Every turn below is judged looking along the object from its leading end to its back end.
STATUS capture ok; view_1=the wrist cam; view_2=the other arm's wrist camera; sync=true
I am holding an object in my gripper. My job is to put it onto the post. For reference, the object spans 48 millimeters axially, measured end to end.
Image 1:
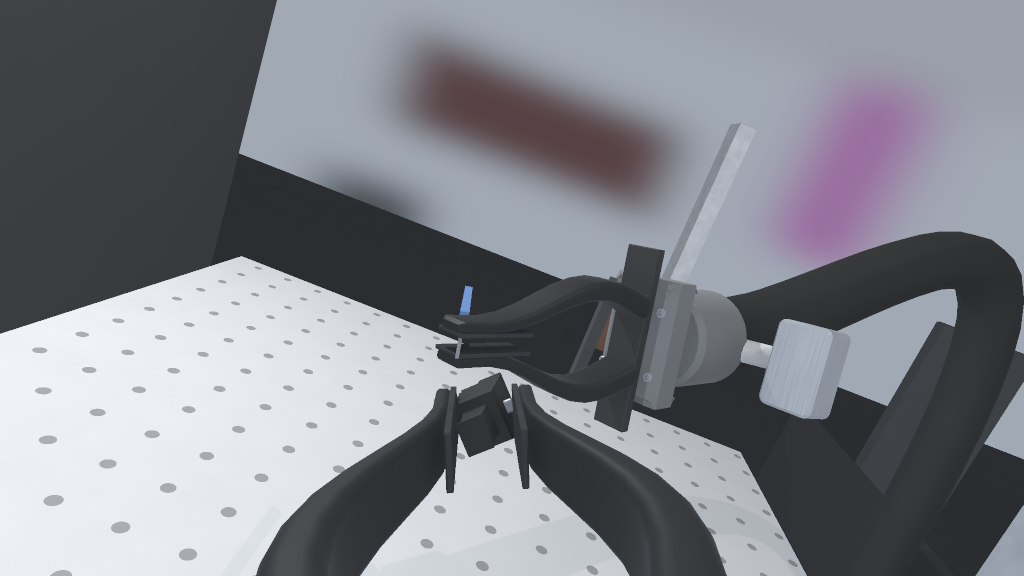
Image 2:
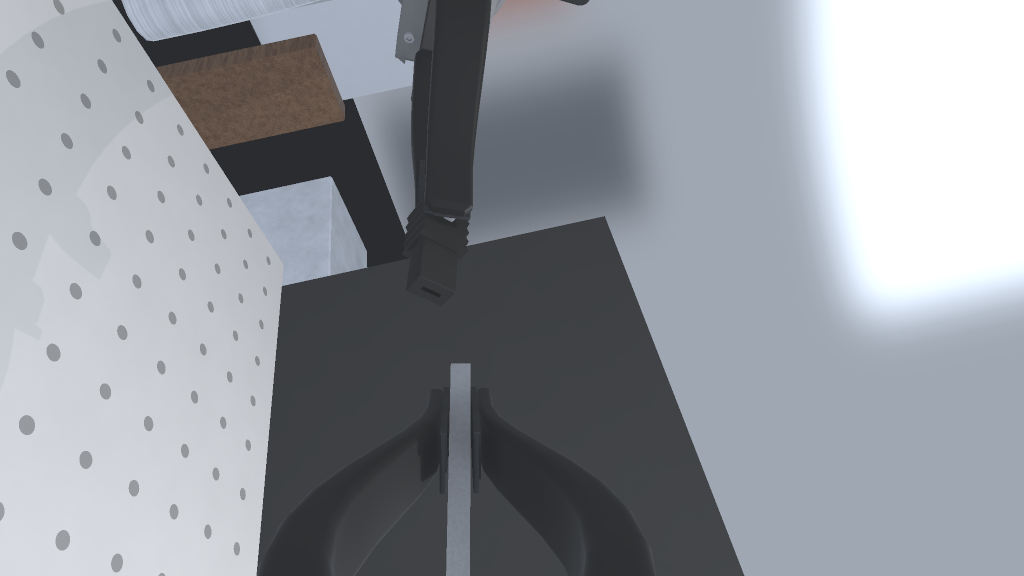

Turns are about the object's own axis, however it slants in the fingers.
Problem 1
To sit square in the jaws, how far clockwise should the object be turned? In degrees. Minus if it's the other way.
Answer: -21
